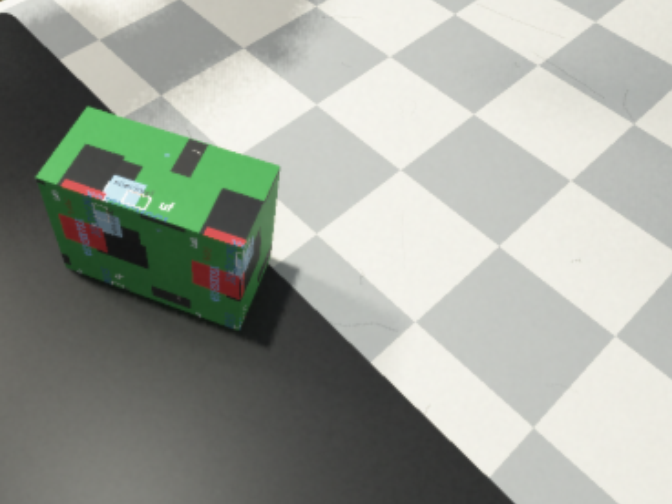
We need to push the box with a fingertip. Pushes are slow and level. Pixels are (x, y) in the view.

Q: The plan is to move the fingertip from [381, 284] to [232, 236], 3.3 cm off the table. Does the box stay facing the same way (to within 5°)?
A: Yes
